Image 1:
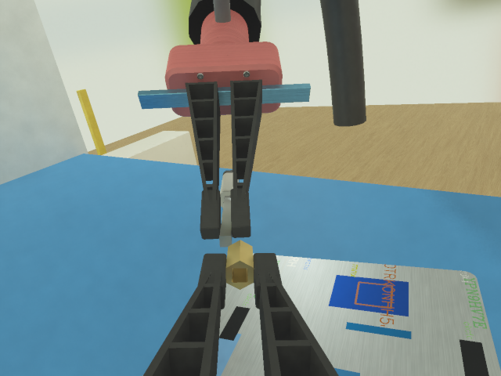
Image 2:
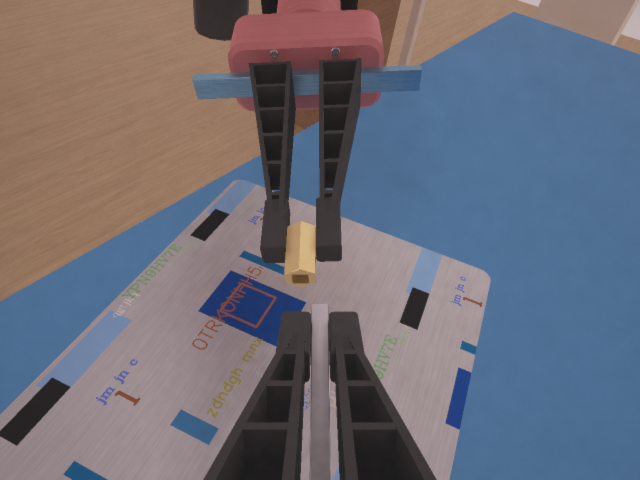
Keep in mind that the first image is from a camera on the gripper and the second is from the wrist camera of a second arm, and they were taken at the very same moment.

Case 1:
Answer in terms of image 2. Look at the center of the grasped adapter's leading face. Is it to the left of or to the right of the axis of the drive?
left

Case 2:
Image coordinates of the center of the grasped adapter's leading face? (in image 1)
(240, 252)

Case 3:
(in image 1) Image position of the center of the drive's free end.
(225, 241)

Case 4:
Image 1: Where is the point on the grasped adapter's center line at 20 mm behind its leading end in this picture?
(239, 271)

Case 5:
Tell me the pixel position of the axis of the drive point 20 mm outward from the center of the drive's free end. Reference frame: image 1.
(223, 259)

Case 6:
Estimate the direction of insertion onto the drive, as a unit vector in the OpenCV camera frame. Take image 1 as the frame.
[-0.03, -0.28, 0.96]

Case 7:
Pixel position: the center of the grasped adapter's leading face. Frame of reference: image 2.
(300, 279)

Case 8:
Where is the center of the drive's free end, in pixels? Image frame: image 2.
(319, 308)

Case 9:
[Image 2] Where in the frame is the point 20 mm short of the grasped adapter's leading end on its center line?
(301, 238)

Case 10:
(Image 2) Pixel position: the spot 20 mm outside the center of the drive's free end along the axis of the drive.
(319, 265)

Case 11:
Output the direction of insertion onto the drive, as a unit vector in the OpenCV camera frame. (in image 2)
[0.00, 0.78, -0.63]

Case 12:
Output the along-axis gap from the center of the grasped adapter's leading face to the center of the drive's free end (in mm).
13.4 mm

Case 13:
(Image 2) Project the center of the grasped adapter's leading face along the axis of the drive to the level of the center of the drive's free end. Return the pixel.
(299, 308)

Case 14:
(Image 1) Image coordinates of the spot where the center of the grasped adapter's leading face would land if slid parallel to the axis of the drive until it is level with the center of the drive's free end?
(240, 241)

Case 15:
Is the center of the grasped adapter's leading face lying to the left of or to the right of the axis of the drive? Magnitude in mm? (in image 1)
right, 7.8 mm

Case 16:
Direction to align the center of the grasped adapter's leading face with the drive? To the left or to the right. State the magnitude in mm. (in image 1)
left, 7.8 mm
